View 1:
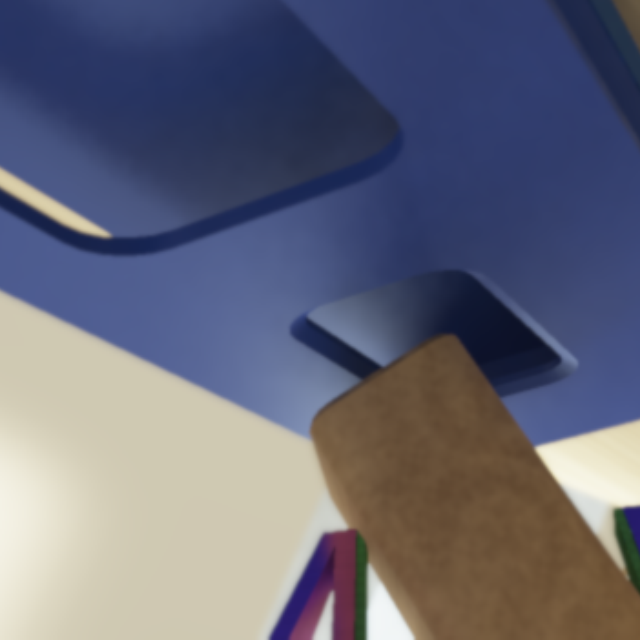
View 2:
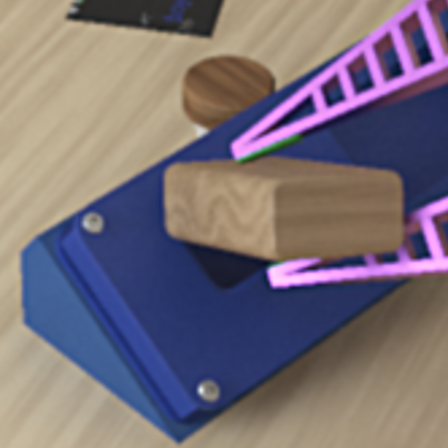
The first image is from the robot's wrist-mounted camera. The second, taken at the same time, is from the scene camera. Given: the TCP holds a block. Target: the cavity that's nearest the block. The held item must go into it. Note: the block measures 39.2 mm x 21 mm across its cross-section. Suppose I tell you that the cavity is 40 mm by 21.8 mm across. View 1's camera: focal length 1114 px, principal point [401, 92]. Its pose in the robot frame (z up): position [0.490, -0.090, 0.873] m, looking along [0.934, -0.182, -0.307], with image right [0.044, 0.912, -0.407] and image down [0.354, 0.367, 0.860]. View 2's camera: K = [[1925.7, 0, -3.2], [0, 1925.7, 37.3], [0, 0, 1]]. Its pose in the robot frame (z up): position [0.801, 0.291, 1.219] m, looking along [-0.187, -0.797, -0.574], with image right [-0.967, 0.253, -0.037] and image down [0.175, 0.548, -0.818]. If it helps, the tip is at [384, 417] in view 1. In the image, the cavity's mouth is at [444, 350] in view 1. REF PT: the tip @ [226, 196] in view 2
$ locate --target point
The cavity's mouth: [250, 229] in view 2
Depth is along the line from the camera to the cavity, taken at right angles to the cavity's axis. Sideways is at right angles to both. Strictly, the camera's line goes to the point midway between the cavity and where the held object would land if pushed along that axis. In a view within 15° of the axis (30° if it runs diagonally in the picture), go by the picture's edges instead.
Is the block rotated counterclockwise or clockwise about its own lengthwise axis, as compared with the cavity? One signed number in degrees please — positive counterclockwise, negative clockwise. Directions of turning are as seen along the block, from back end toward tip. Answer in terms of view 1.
-24

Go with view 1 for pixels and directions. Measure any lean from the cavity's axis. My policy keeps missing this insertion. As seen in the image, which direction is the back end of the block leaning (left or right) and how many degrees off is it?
Right, 26 degrees

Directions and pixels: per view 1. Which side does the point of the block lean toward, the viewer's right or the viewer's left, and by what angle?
The viewer's left, 26°

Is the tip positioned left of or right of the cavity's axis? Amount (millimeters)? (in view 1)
Left, 8.8 mm

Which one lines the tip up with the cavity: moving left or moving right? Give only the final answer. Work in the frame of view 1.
Right

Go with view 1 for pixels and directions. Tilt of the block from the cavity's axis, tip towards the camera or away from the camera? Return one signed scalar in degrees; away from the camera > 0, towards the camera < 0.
-3

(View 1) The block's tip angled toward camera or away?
toward

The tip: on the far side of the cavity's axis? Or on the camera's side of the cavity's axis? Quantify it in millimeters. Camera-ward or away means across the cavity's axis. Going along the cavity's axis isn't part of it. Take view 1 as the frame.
Far side, 7.9 mm

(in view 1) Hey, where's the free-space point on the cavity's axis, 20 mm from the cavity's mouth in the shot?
[466, 508]

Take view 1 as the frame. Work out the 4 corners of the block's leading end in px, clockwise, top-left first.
[309, 413], [446, 326], [443, 419], [333, 493]

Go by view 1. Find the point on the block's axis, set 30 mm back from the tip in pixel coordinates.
[519, 625]

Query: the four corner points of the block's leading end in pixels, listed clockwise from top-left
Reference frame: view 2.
[165, 167], [282, 158], [285, 225], [167, 235]

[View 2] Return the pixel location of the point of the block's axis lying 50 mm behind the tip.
[315, 212]

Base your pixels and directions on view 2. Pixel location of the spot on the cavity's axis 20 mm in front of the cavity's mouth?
[282, 203]

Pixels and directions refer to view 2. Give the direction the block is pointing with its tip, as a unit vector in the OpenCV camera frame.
[-0.35, 0.00, 0.94]

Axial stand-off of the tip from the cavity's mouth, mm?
5.0 mm

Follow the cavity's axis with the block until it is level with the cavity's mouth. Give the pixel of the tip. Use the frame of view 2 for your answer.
[218, 203]

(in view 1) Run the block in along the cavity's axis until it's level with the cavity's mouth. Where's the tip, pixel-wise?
[381, 381]
